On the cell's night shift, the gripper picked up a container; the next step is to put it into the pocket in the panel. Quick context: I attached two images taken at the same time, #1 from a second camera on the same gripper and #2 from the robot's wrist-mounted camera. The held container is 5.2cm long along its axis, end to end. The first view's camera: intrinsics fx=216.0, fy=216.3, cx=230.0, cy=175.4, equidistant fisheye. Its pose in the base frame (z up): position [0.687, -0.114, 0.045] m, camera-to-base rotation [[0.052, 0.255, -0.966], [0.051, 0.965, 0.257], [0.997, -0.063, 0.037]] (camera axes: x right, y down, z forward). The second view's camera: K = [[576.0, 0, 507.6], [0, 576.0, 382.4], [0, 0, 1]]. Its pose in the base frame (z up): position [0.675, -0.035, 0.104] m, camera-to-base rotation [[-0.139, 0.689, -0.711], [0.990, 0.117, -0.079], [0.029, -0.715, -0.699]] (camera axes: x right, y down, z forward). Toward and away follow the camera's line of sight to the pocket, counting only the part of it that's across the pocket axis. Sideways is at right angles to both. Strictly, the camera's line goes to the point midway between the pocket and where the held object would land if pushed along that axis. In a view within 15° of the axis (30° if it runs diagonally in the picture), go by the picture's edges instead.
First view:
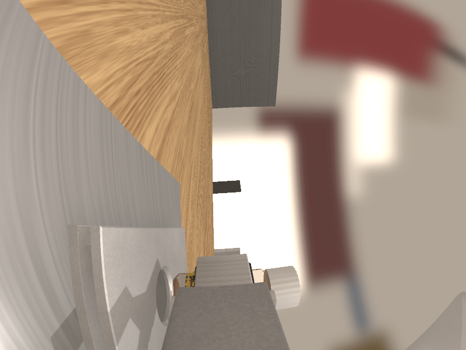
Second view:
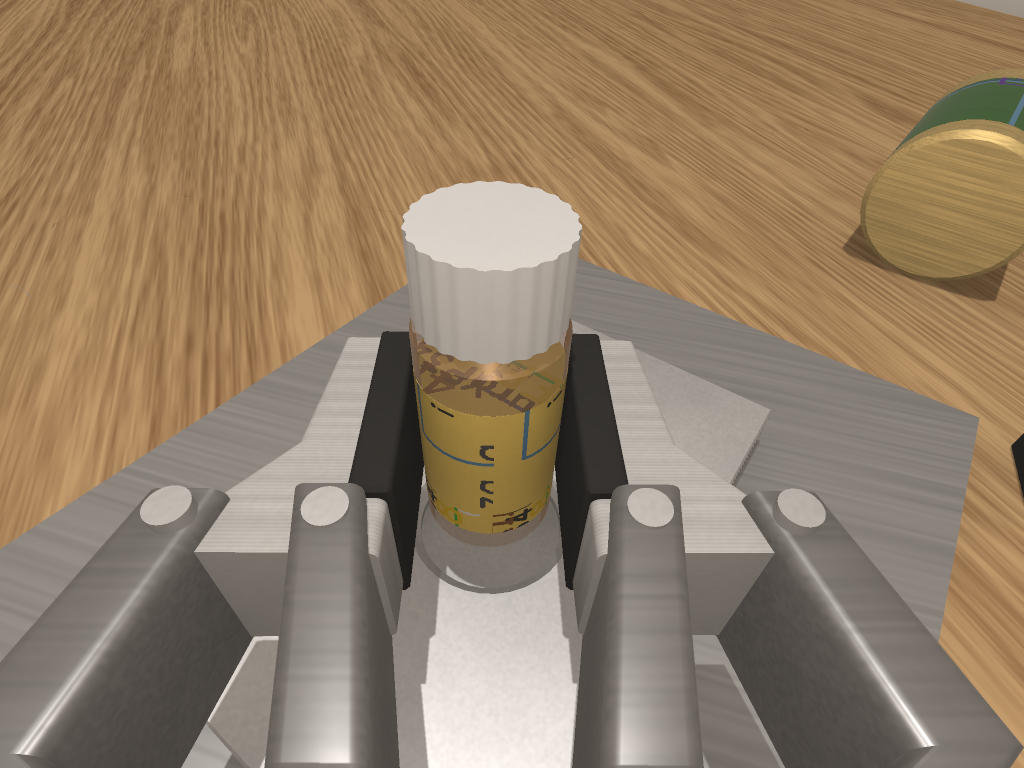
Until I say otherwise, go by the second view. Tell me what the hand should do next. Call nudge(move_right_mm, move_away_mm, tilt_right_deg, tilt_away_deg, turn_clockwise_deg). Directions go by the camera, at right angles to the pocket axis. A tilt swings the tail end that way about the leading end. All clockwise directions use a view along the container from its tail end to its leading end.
nudge(0.3, -0.4, 0, 0, 0)
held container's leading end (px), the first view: x=176, y=295
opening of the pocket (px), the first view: x=166, y=296
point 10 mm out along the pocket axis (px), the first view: x=188, y=296
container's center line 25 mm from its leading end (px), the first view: x=233, y=293
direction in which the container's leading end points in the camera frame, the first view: [-1.00, 0.06, -0.04]
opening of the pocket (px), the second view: x=491, y=516
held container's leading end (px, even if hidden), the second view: x=489, y=499
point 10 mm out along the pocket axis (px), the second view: x=491, y=483
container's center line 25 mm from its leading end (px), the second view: x=490, y=396
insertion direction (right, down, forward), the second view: [-0.03, 0.72, 0.70]
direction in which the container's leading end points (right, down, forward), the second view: [-0.03, 0.72, 0.70]
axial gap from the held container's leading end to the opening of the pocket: 4.7 mm
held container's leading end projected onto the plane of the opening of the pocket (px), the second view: x=489, y=514
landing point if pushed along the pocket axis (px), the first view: x=166, y=294
